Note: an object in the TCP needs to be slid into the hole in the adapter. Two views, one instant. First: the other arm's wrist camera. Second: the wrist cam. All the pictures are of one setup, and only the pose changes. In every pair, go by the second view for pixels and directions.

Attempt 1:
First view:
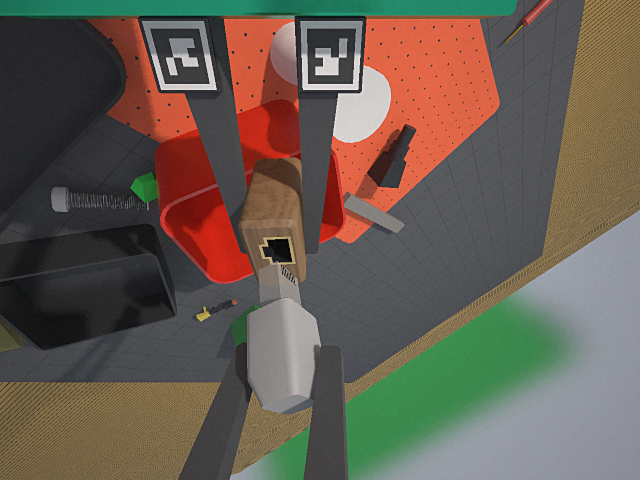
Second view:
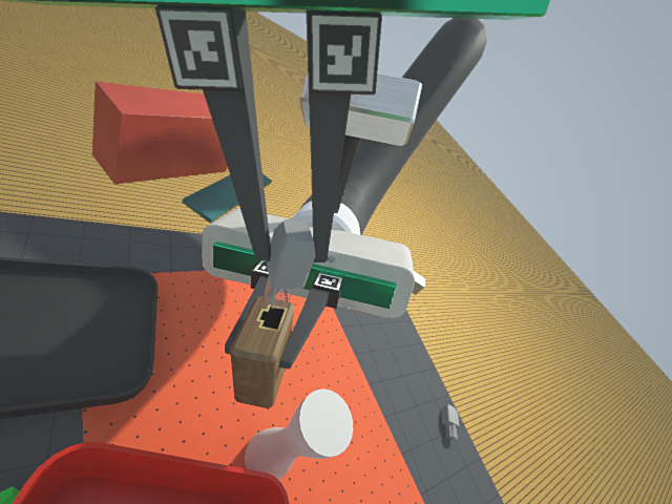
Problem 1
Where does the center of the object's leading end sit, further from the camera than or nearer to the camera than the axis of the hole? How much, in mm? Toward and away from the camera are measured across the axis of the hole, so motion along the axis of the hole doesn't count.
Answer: 1.3 mm further

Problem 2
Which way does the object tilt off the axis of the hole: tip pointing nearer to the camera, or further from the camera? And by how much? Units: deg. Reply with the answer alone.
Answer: 3° further

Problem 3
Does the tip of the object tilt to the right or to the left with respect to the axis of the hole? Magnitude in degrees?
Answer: 9° left
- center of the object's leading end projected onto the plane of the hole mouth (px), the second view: (276, 315)

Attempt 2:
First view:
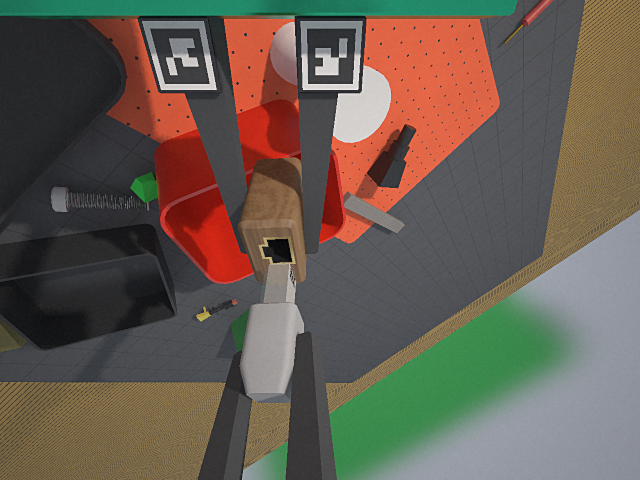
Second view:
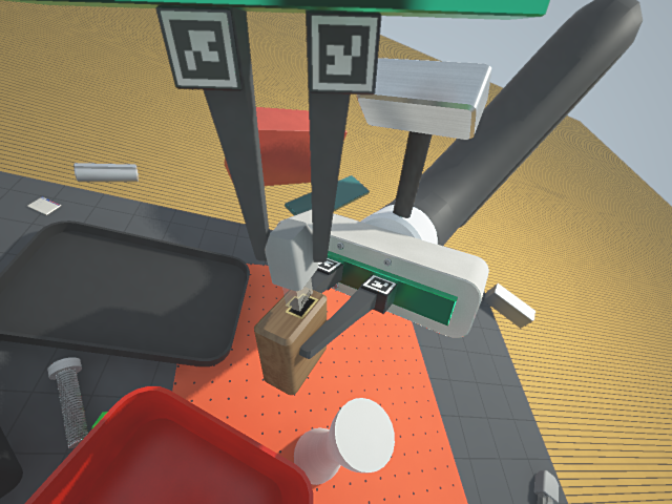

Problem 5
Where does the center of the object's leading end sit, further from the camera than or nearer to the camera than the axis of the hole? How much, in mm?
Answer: 3.2 mm nearer

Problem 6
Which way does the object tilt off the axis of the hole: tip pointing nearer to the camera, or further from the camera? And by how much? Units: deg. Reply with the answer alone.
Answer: 3° further

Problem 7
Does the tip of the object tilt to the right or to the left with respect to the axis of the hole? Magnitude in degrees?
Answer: 4° right
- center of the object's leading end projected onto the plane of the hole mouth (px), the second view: (300, 310)

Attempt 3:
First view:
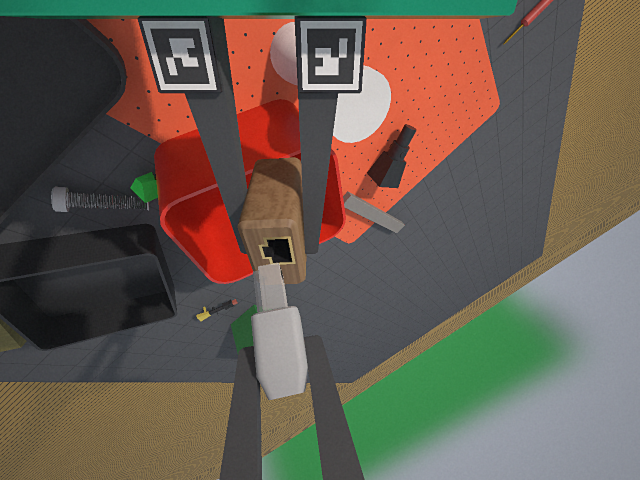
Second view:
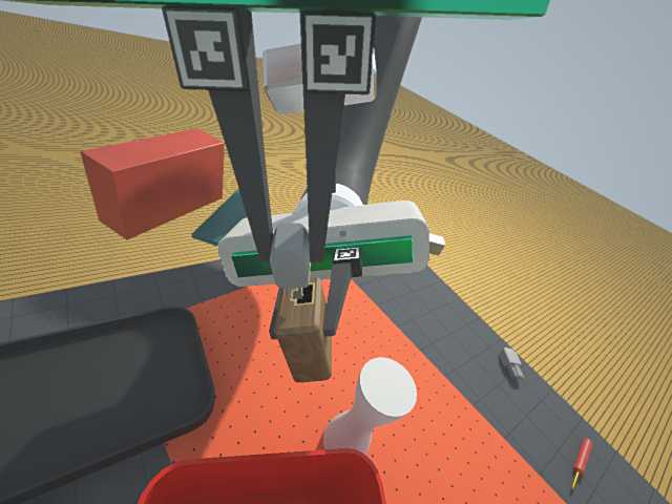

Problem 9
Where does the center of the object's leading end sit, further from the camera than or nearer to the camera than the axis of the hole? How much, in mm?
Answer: 1.1 mm nearer

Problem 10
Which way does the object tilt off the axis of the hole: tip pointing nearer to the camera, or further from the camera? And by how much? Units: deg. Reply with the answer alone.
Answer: 21° further

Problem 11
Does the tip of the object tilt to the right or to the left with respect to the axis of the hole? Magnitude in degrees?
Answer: 5° left
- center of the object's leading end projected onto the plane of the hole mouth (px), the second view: (298, 297)

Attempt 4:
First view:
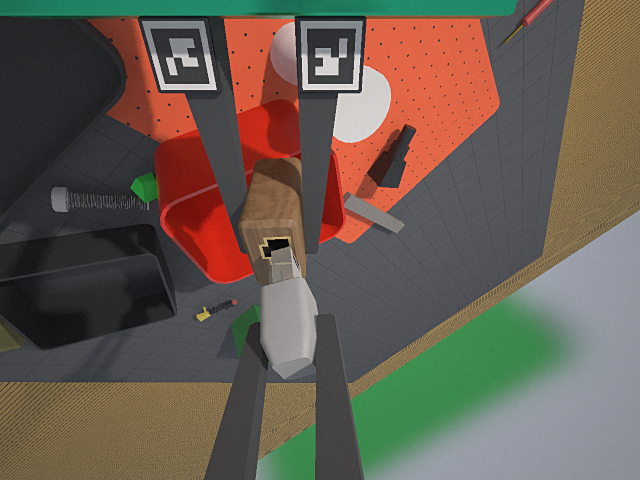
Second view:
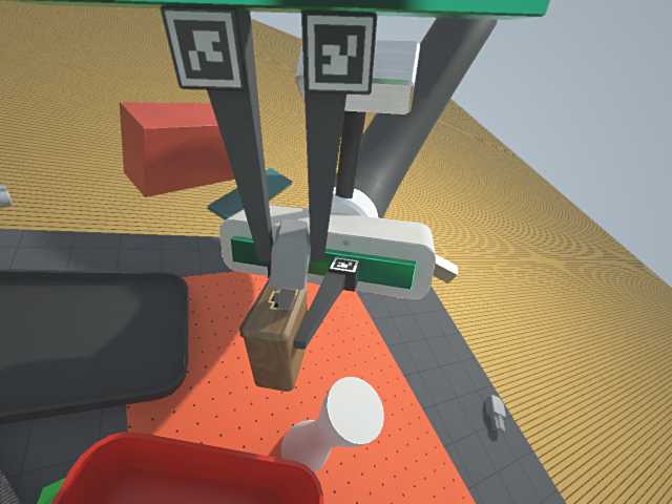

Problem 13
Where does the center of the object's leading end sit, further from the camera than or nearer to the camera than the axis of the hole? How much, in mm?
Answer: 2.9 mm nearer

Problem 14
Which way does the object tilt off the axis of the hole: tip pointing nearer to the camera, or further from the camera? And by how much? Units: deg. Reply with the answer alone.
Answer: 3° further

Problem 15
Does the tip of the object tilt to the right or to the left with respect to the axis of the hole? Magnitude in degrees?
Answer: 8° left
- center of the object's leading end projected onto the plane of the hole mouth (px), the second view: (287, 302)
